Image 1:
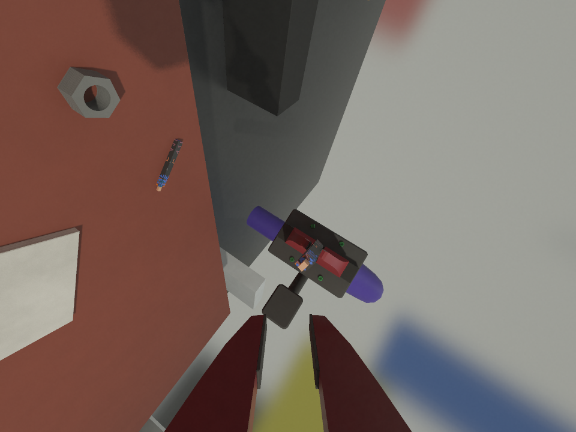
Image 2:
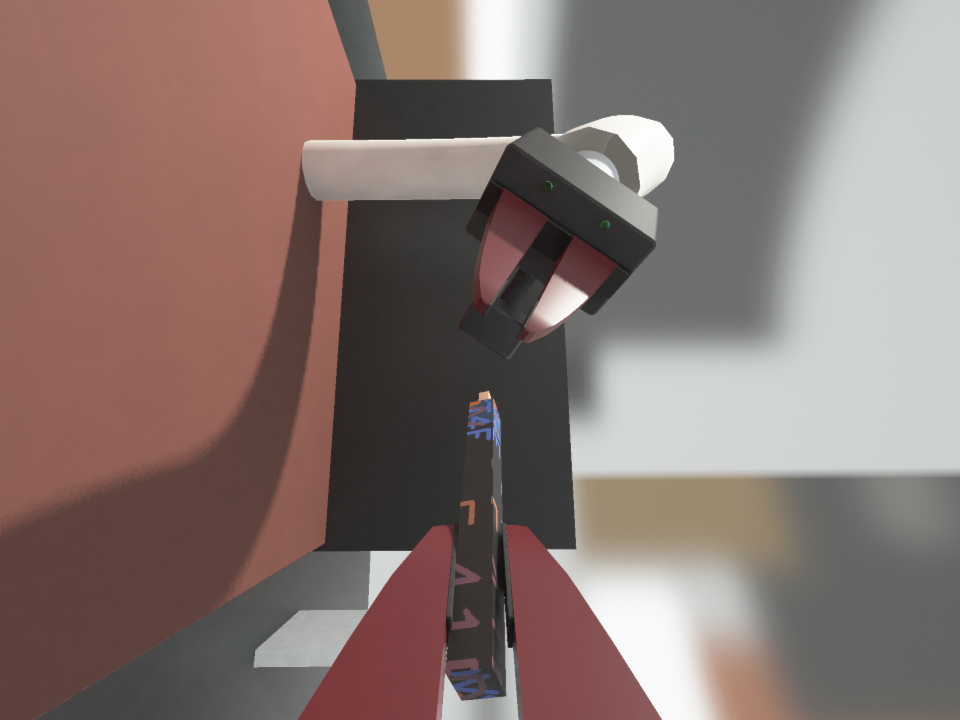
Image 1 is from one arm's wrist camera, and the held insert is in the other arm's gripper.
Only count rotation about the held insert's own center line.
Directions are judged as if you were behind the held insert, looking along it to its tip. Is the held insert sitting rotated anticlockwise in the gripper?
Yes
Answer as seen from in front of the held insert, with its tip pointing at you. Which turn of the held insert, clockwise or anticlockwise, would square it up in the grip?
Anticlockwise
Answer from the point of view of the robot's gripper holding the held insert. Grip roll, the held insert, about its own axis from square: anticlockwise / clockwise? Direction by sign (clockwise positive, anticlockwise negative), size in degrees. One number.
-16
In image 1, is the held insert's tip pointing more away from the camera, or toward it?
Toward
